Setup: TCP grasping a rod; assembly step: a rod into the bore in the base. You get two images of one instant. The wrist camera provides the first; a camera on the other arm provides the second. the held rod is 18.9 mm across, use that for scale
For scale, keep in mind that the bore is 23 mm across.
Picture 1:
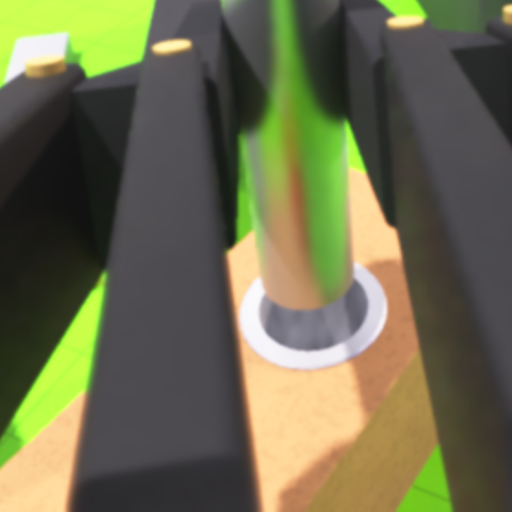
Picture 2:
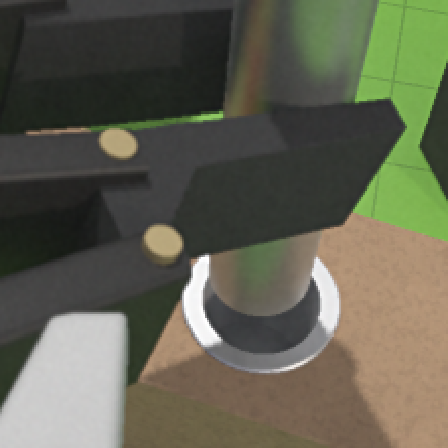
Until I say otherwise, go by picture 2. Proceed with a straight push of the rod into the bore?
Yes. It's lined up and straight, so push it straight in.
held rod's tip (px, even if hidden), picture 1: (308, 279)
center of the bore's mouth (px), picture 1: (313, 306)
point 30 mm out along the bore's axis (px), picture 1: (302, 195)
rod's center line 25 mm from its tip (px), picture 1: (298, 183)
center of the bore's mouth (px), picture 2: (261, 300)
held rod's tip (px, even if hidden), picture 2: (258, 275)
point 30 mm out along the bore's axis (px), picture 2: (277, 214)
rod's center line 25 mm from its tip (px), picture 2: (271, 200)
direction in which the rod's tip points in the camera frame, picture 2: [-0.02, 0.47, 0.88]
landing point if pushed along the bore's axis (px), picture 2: (254, 299)
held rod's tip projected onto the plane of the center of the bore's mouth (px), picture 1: (311, 311)
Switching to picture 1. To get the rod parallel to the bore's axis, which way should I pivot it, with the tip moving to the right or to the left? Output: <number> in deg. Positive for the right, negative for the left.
0
